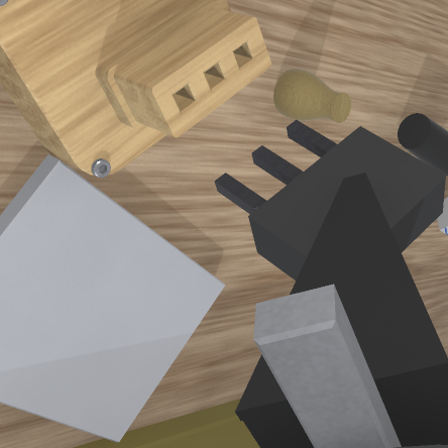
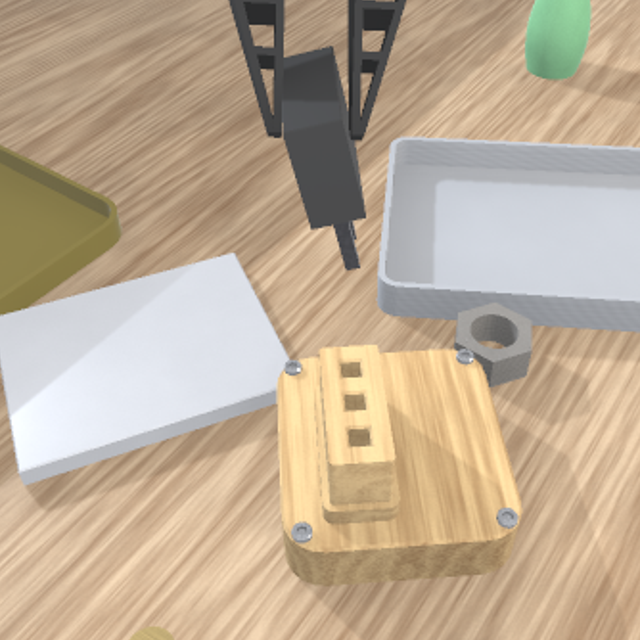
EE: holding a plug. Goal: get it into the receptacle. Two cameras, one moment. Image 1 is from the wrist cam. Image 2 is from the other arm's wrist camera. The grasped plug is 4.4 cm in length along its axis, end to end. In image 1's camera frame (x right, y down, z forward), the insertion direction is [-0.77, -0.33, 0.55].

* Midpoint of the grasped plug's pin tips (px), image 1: (257, 154)
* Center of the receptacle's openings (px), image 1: (216, 76)
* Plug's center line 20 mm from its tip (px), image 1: (316, 192)
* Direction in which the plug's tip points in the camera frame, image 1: [-0.76, -0.50, 0.41]
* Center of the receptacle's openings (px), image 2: (355, 400)
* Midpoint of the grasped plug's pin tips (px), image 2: (349, 236)
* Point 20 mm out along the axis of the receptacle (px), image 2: (355, 350)
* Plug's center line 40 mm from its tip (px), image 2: (312, 100)
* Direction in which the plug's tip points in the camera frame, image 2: [0.23, 0.74, 0.64]
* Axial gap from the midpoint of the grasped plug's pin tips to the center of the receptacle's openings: 0.0402 m
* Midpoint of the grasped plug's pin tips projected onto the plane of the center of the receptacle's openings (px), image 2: (348, 343)
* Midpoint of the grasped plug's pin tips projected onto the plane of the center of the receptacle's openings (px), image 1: (160, 116)
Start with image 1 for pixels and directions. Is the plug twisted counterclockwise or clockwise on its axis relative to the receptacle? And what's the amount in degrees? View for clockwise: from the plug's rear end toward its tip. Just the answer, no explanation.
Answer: Clockwise, 0.9°
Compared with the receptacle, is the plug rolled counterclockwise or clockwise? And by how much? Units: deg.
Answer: Clockwise, 0.9°
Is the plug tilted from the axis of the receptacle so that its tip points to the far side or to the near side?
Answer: Near side
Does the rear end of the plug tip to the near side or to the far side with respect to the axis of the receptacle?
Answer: Far side
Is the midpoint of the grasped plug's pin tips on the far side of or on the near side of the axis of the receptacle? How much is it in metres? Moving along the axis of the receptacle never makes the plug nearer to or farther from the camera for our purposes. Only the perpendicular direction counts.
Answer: Near side, 0.0147 m
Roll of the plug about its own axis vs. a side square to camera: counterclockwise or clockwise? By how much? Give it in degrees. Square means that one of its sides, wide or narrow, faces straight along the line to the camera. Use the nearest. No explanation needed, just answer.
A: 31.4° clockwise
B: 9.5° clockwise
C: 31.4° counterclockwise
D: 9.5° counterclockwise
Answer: A
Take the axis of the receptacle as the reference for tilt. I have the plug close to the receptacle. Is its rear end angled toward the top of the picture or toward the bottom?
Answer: Bottom
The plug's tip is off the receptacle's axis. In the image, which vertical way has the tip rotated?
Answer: Up
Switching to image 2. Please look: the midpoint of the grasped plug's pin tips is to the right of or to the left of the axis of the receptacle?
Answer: Left
